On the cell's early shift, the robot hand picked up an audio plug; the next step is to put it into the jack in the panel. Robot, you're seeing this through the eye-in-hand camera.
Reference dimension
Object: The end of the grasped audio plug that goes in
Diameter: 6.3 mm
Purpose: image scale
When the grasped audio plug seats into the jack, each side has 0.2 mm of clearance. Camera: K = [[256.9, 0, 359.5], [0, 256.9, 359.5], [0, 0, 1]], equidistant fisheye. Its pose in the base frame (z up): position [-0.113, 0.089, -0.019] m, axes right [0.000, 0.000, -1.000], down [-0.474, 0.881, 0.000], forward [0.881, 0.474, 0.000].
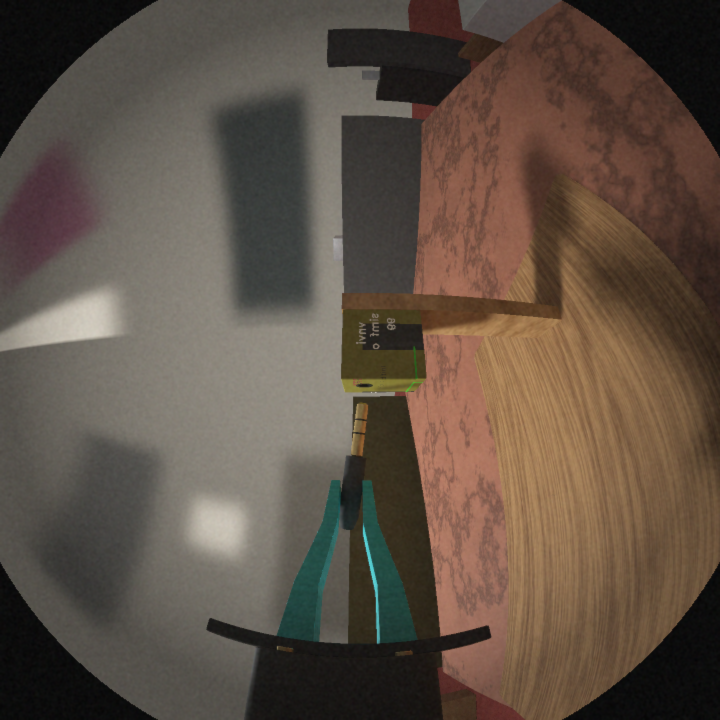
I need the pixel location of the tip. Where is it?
(362, 403)

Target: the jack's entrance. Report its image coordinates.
(364, 385)

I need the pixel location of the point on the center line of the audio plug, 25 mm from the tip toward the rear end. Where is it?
(357, 447)

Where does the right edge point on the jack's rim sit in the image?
(370, 385)

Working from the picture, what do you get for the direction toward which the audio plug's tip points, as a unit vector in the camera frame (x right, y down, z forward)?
[0.12, -0.94, 0.33]

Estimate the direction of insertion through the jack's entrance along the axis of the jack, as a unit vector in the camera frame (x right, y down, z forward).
[0.00, -0.94, 0.33]

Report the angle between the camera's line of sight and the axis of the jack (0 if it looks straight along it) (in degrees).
76

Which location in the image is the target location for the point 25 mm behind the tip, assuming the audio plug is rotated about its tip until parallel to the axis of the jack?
(362, 448)

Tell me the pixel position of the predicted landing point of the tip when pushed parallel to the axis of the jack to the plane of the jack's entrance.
(362, 390)

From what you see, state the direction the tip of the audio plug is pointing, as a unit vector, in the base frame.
[0.73, -0.67, -0.12]

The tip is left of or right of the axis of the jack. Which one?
Left

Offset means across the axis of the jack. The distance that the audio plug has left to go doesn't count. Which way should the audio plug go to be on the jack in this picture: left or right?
right

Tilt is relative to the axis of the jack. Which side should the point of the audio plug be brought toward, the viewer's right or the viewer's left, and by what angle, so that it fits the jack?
The viewer's left, 7°

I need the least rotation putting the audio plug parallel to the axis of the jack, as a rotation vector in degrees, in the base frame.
[-5, -5, 0]

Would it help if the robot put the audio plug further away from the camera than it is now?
No

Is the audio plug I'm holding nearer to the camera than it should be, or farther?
It's farther than it should be.

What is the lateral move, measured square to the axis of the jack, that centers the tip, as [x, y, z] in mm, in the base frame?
[-8.4, -9.2, -0.8]
